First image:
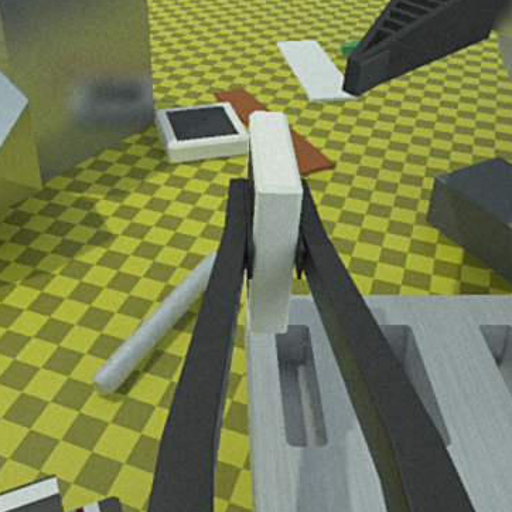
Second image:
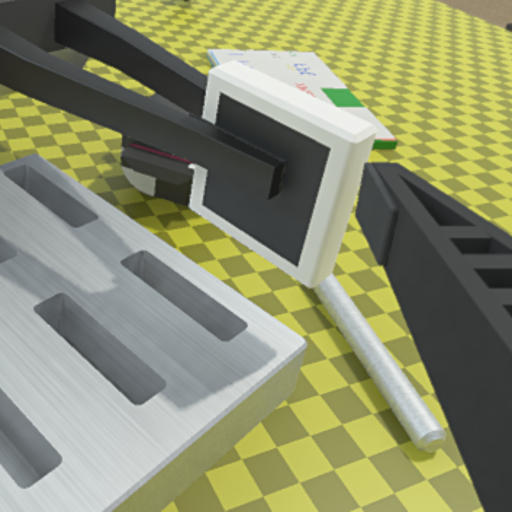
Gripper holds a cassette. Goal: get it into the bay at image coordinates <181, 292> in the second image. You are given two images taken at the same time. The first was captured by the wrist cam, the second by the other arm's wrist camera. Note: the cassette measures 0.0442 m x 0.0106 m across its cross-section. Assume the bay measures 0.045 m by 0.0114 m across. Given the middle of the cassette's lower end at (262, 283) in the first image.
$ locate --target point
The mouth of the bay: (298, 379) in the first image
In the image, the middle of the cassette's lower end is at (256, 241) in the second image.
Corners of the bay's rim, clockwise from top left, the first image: (273, 324), (308, 324), (329, 446), (286, 446)
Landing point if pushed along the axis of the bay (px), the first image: (259, 340)
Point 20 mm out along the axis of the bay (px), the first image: (303, 330)
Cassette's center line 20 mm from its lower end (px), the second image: (269, 182)
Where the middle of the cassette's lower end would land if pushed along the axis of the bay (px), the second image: (242, 304)
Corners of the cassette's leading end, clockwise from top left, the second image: (193, 210), (210, 200), (325, 275), (309, 288)
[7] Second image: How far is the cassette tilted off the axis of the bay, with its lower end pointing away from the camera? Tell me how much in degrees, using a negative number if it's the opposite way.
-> 2.4
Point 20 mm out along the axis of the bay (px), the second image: (188, 239)
